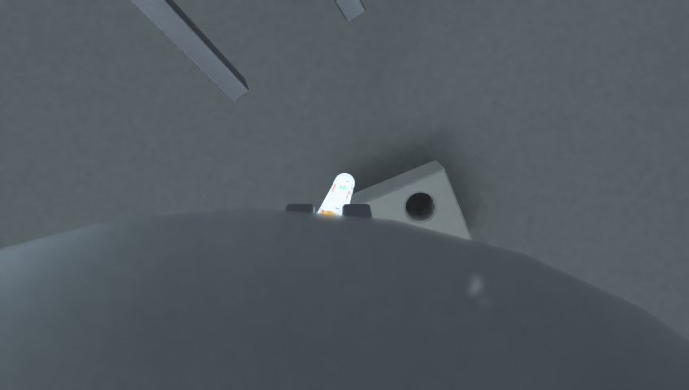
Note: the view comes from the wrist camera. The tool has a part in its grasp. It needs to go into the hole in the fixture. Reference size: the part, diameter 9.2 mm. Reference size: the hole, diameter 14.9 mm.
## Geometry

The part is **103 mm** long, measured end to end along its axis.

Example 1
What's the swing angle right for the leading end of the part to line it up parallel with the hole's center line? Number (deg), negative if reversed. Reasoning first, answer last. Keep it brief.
Leading end at (344, 182)
50 mm back along its center line: (336, 202)
If it were straight, that would be at (342, 209)
The difference has a component of 5.5 px left
At about 2.78 px/mm, that's 5.5 / 2.78 = 2.0 mm
Its back end leans asin(2.0 / 50) = 2° that way, so its leading end points right
Final answer: -2
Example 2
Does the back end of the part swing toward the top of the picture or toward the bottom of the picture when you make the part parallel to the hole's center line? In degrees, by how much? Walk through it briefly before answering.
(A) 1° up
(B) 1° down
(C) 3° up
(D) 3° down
Leading end at (344, 182)
50 mm back along its center line: (336, 202)
If it were straight, that would be at (342, 209)
The difference has a component of 7.6 px toward the top of the picture
At about 2.7 px/mm, that's 7.6 / 2.7 = 2.8 mm
Its back end leans asin(2.8 / 50) = 3° that way, so its leading end points toward the bottom of the picture
Final answer: D
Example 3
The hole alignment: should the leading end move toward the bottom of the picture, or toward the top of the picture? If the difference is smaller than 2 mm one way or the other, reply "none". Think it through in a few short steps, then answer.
Leading end at (344, 182), hole at (420, 207)
Gap along the axis ≈ 25.9 mm
Pushed straight in, it lands at (345, 172)
Its miss has a component of 34.2 px toward the top of the picture
Scale that way ≈ 1.94 px/mm
Offset = 34.2 / 1.94 = 17.6 mm
Final answer: Down
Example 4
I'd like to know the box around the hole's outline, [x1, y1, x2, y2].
[405, 193, 435, 221]
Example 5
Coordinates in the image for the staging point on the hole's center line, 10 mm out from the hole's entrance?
(423, 212)
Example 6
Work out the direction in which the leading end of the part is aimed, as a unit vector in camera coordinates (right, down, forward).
[0.05, -0.15, 0.99]
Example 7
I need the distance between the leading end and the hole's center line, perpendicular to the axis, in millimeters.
41.9
